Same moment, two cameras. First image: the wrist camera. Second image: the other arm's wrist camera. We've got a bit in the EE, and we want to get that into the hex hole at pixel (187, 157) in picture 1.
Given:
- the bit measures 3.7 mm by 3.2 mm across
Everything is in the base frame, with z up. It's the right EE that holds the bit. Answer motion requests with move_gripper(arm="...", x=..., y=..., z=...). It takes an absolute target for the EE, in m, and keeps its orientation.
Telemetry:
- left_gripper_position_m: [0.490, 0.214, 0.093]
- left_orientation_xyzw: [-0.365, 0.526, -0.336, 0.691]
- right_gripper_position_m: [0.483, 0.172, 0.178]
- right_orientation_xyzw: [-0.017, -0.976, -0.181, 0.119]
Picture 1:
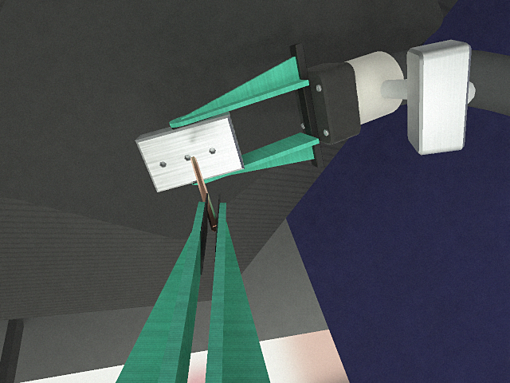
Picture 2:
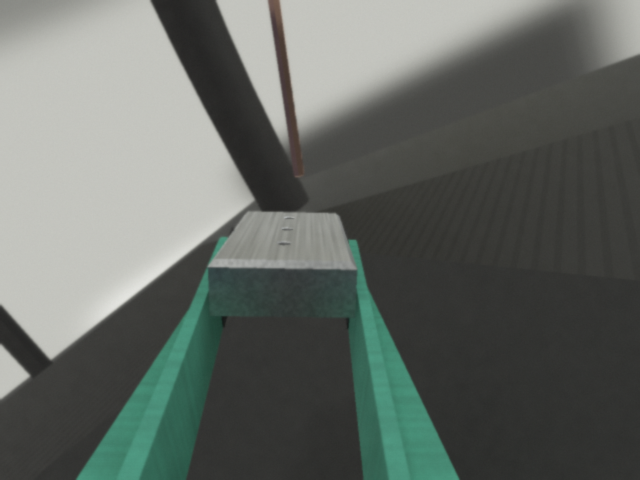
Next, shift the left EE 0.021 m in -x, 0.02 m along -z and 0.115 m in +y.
move_gripper(arm="left", x=0.469, y=0.329, z=0.073)
